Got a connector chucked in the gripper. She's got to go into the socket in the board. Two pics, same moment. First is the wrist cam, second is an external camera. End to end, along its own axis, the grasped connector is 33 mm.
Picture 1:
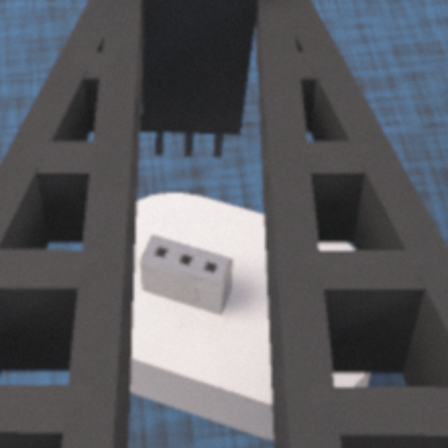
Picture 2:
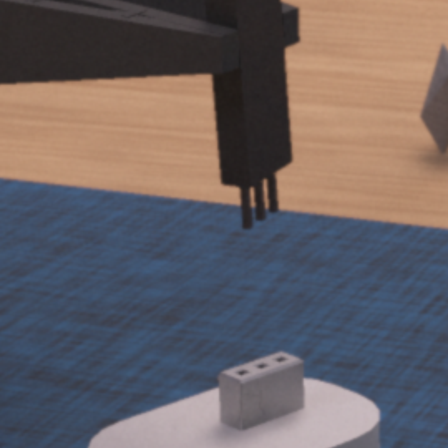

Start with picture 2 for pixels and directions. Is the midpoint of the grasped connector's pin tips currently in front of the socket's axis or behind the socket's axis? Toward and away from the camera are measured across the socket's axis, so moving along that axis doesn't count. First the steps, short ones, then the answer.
Picture 2: lower end at (261, 219), socket at (261, 365)
Picture 1: lower end at (188, 153), socket at (186, 258)
Let g be the gap along the axis, d the offset away from picture 2's camera, and s the offset to the right in picture 2
s ≈ 0.5 mm
In picture 2 it looks 19.8 mm out along the axis: 0.93 g + 0.37 d = 19.8
In picture 1 it looks 0.5 mm across the axis (right is positive): -0.87 d - 0.49 s = 0.5
Solving: g = 21.6 mm, d = -0.9 mm
Final answer: In front

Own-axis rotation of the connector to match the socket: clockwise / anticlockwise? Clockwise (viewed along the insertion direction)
Clockwise

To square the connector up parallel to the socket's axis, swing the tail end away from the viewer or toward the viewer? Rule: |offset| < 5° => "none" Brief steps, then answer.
If it were straight, the connector would be seen about 72° from end-on
It's seen about 70° from end-on
Its tail end leans 72 - 70 = 2° toward the viewer, so its lower end points away from the viewer
Final answer: none

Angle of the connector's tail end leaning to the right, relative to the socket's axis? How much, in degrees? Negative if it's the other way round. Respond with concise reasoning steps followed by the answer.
Lower end at (261, 219)
20 mm back along its center line: (249, 77)
If it were straight, that would be at (256, 75)
The difference has a component of 7.0 px to the left
At about 7.67 px/mm, that's 7.0 / 7.67 = 0.9 mm
Its tail end leans asin(0.9 / 20) = 3° that way, so its lower end points to the right
Final answer: -3

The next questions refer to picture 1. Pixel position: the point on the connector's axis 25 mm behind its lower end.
(199, 8)

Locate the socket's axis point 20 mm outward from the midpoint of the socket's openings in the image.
(184, 167)

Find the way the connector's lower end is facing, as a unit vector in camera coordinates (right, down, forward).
[-0.03, 0.70, 0.72]

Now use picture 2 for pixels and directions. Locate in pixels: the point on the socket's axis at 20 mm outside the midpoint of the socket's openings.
(257, 229)

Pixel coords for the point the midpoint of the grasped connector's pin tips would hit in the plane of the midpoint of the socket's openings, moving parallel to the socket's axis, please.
(265, 367)

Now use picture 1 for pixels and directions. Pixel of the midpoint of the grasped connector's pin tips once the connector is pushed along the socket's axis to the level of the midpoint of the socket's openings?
(189, 253)
